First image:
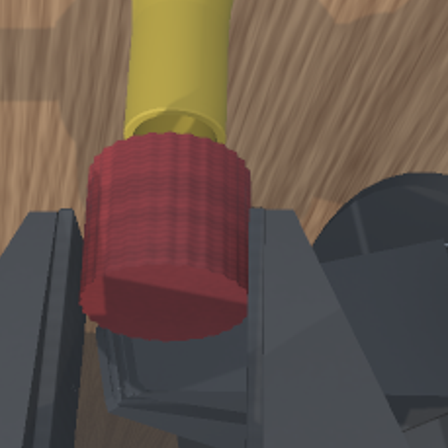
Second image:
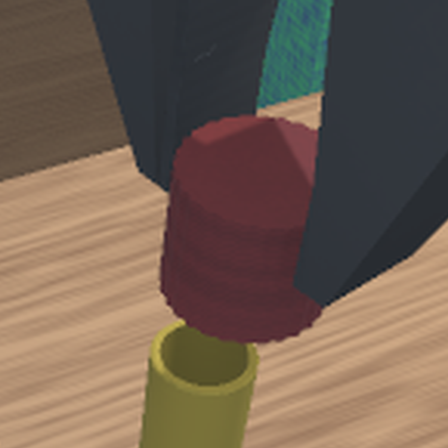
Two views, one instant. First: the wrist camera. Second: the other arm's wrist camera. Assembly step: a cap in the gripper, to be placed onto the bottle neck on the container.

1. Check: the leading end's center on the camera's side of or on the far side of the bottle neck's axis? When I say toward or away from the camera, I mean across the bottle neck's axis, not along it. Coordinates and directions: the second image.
Far side
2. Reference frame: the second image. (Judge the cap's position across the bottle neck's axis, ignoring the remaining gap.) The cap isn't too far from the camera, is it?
Yes, it is.
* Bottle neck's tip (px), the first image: (174, 139)
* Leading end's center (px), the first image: (169, 178)
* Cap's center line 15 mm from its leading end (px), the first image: (166, 300)
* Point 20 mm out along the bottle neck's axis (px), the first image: (166, 292)
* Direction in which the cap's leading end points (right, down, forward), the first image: [0.00, -0.86, 0.50]
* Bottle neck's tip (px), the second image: (204, 353)
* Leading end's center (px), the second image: (242, 284)
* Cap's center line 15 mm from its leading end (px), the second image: (264, 173)
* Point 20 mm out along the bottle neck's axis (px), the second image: (226, 212)
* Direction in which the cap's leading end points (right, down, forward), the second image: [0.02, 0.69, 0.73]
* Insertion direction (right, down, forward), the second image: [0.03, 0.70, 0.71]
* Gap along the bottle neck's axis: 8.1 mm
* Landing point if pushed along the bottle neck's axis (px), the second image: (232, 338)
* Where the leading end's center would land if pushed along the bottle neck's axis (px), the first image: (173, 118)
